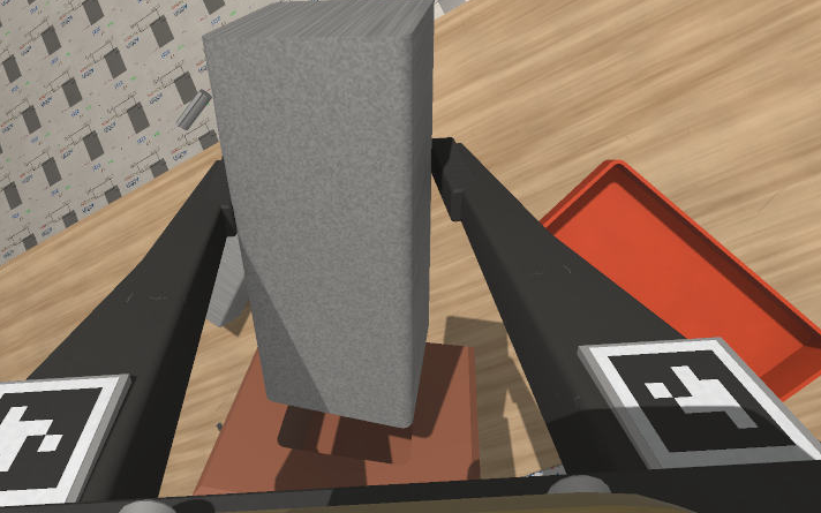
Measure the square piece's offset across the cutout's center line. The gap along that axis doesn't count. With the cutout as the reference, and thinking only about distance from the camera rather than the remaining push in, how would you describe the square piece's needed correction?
Further from the camera
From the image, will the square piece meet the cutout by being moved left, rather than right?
Yes
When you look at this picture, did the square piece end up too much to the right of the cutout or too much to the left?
right
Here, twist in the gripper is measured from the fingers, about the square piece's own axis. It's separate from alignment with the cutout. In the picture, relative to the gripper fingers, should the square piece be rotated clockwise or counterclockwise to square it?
It should be rotated counterclockwise.
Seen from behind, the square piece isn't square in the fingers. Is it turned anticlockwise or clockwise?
clockwise
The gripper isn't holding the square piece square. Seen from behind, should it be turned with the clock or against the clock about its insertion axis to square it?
It should be turned against the clock.
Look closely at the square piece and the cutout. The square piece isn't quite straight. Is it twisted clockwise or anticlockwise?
clockwise
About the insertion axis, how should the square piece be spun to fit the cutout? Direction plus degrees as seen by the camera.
CCW 4.2°
